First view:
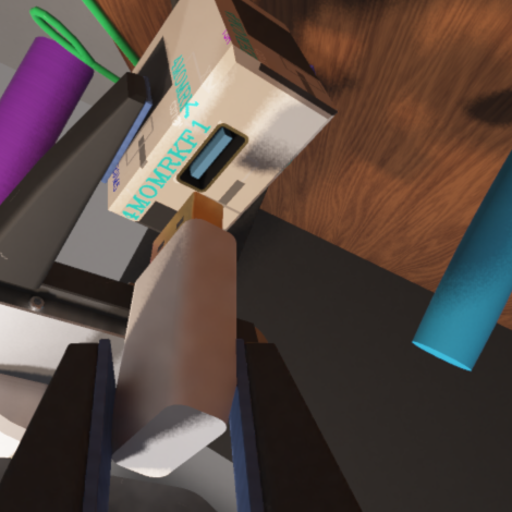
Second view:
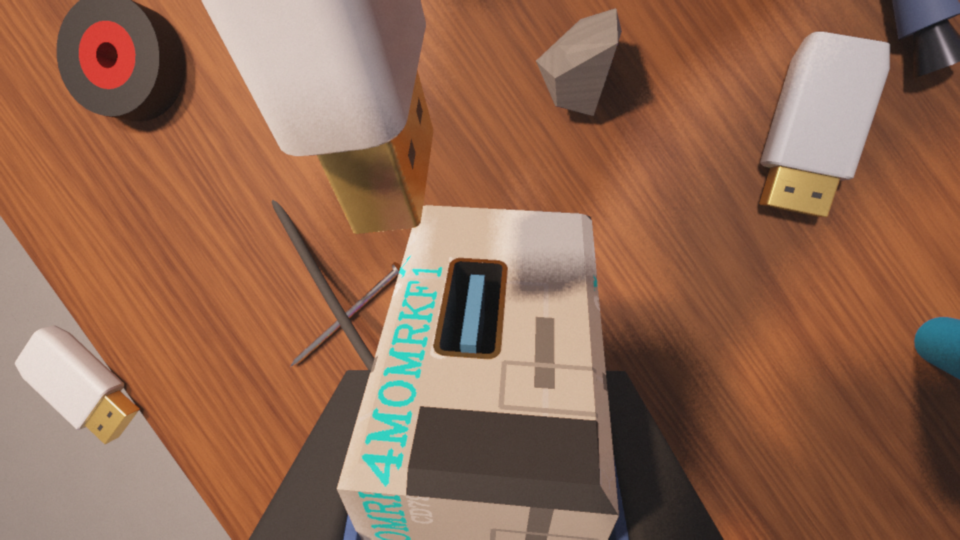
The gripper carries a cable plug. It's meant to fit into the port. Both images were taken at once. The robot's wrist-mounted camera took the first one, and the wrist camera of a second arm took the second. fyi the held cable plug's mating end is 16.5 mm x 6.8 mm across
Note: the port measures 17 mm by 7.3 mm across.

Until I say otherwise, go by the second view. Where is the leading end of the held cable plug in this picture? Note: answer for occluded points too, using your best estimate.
[397, 178]
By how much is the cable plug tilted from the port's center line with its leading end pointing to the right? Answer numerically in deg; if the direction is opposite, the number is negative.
9
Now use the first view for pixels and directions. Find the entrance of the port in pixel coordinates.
[211, 159]
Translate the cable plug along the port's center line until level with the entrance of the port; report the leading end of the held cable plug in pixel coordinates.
[176, 158]
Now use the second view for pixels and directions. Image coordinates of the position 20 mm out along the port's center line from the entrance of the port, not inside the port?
[470, 186]
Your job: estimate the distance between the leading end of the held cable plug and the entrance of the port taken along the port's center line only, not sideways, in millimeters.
23
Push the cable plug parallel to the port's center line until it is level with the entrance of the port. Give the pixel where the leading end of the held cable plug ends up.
[416, 321]
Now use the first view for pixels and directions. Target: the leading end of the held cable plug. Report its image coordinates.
[187, 224]
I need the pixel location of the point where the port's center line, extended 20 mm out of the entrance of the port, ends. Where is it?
[225, 214]
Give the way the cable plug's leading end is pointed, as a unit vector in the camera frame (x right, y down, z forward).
[0.11, -0.63, 0.77]
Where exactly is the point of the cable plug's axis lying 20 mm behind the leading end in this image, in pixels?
[180, 299]
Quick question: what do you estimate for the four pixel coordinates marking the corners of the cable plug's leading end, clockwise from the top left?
[194, 189], [224, 205], [180, 256], [152, 242]
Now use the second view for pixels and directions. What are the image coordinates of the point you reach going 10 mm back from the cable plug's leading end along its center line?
[366, 92]
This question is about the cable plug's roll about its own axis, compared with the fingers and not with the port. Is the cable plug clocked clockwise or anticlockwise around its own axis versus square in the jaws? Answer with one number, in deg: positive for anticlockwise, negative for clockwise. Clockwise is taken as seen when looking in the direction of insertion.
-30
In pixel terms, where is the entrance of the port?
[473, 304]
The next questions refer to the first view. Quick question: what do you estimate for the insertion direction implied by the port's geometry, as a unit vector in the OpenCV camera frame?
[-0.06, -0.65, 0.76]
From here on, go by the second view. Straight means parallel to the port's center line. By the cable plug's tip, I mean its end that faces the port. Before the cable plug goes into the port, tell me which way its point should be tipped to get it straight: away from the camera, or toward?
Toward
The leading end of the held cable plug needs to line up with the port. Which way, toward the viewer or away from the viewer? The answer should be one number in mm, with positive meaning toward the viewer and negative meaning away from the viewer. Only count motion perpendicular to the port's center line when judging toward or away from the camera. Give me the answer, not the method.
-2
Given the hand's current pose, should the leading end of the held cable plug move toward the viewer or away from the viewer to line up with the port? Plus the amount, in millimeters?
2 mm away
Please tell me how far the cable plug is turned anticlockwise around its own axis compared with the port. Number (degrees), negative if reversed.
4
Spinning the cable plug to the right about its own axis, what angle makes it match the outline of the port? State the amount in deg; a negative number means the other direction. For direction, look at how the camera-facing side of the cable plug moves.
-4
